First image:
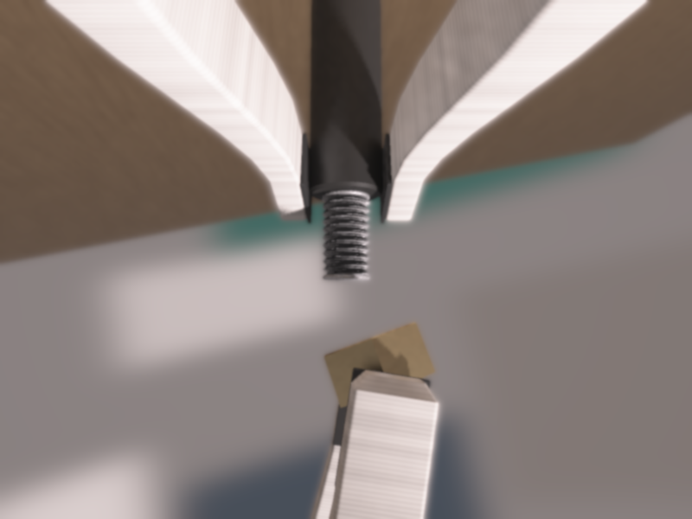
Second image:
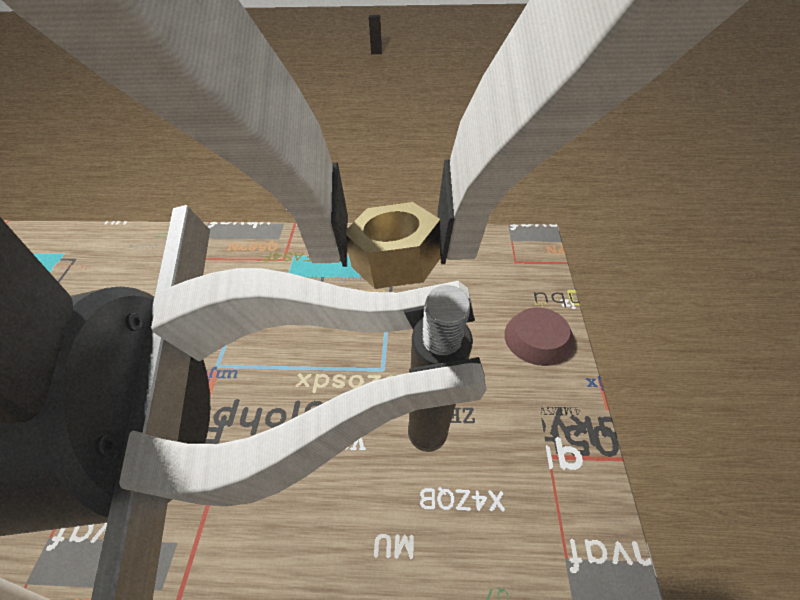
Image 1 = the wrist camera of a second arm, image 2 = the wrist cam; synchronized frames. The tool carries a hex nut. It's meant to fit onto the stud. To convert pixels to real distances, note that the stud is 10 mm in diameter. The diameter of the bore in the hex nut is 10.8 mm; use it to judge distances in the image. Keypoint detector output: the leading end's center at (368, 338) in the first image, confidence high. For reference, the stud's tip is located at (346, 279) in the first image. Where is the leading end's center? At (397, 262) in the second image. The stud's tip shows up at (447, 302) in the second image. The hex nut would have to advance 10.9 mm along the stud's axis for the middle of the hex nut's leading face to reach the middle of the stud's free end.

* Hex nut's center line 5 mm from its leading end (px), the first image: (378, 367)
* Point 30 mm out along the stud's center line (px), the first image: (346, 436)
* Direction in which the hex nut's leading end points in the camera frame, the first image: [-0.34, -0.92, 0.20]
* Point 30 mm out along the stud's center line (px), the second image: (462, 210)
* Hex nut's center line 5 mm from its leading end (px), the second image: (393, 241)
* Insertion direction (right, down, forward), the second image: [0.01, 0.51, 0.86]
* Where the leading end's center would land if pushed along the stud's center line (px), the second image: (397, 290)
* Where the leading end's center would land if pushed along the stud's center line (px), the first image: (368, 275)

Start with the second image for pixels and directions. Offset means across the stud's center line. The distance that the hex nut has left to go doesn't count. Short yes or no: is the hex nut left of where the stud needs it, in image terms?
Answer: Yes

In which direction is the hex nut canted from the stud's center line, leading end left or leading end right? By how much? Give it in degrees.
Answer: Right, 8°

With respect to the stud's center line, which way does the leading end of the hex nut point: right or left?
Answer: Right

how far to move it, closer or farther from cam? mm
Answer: closer, 2.2 mm

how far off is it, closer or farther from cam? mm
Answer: farther, 2.2 mm

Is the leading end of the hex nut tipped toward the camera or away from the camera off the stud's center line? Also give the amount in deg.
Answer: Toward, 19°

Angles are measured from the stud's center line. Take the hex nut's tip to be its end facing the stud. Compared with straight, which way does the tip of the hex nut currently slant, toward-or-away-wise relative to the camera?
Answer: Toward the camera

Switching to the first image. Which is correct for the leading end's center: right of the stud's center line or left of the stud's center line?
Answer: Right

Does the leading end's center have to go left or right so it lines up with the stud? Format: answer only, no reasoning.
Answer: Left
